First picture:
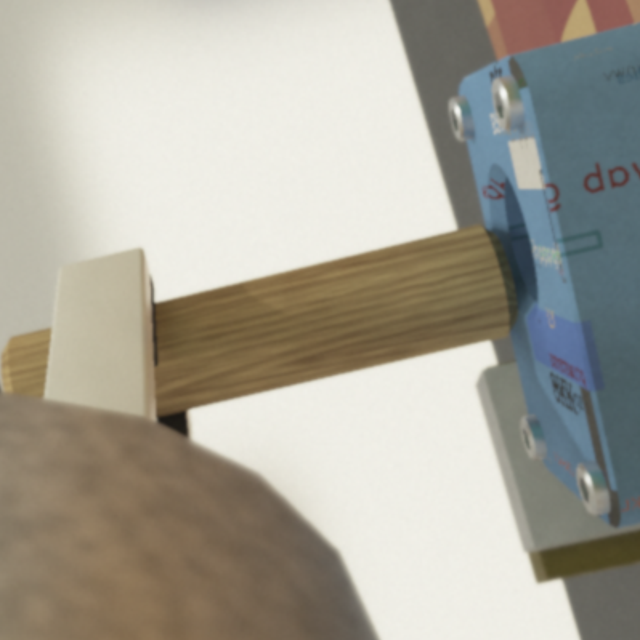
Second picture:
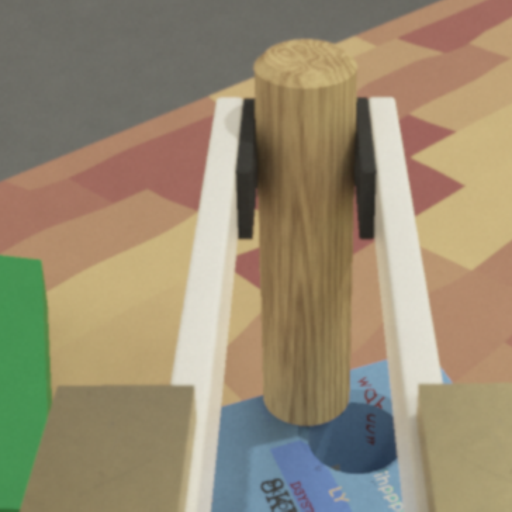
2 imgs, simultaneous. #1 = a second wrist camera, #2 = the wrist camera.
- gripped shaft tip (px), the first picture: (503, 277)
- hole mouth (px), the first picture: (512, 242)
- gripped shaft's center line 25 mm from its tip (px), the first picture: (334, 317)
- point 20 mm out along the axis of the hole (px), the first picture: (367, 276)
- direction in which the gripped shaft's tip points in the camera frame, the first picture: [0.97, -0.23, -0.11]
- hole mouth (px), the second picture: (355, 429)
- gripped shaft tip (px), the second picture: (306, 400)
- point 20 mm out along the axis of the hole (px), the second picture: (357, 347)
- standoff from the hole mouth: 0 mm
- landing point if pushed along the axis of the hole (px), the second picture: (306, 401)
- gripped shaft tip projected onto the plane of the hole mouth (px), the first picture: (504, 277)
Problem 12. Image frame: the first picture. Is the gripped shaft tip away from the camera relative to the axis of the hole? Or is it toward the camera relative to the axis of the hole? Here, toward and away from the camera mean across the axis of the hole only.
away
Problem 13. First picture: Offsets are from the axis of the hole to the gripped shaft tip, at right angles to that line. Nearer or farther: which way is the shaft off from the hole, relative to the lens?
Farther
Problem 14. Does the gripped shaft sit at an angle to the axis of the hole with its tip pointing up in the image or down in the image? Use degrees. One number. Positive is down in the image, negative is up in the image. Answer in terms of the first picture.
0
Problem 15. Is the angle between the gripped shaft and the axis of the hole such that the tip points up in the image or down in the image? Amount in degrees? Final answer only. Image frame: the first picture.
0°
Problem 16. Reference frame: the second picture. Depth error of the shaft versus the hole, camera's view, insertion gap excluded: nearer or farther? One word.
farther
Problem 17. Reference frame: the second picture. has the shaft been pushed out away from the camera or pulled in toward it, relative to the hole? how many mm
pushed out away from the camera, 7 mm
